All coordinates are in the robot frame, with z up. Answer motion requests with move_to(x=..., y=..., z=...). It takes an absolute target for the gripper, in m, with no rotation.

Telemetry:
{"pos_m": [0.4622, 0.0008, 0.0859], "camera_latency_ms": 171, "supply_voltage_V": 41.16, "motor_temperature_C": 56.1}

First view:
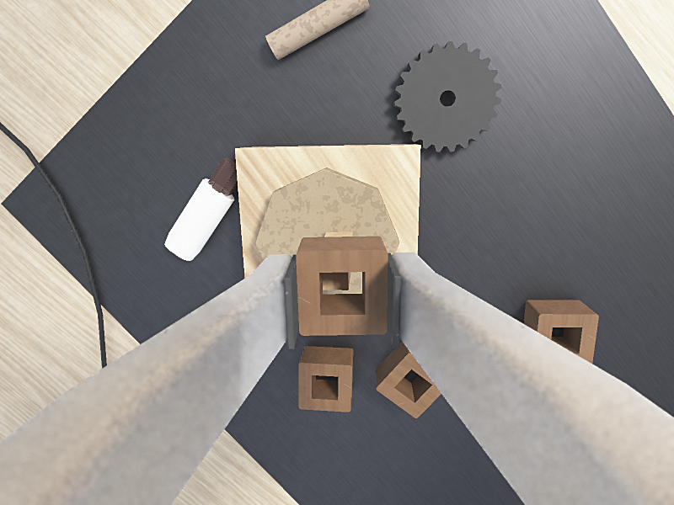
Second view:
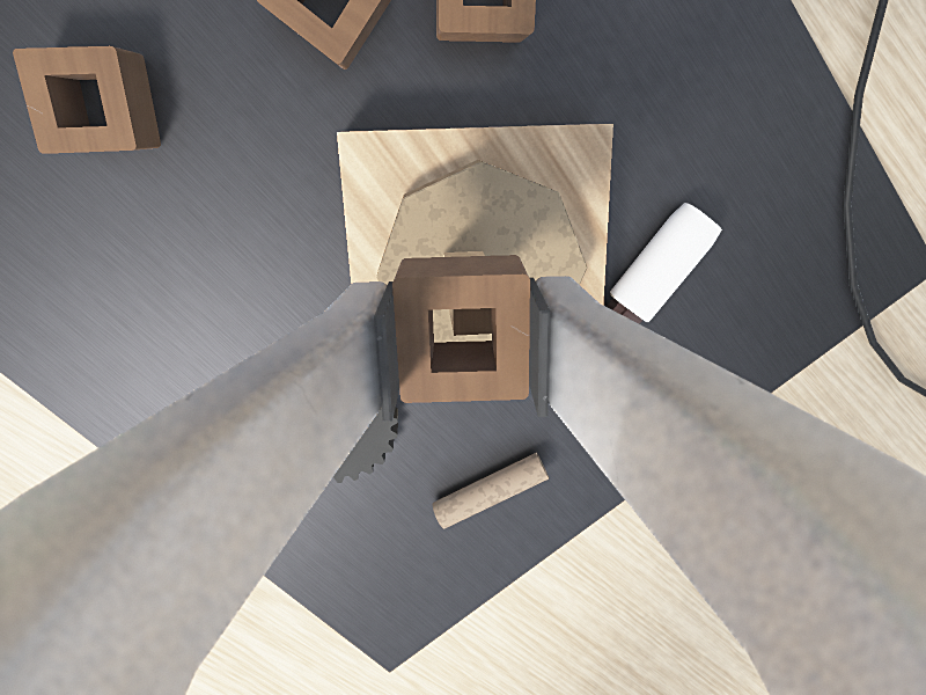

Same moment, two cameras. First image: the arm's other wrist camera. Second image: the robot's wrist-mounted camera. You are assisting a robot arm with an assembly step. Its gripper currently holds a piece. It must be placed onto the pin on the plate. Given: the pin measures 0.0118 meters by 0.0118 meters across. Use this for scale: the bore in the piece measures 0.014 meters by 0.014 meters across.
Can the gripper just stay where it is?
move_to(x=0.4622, y=0.0008, z=0.0859)
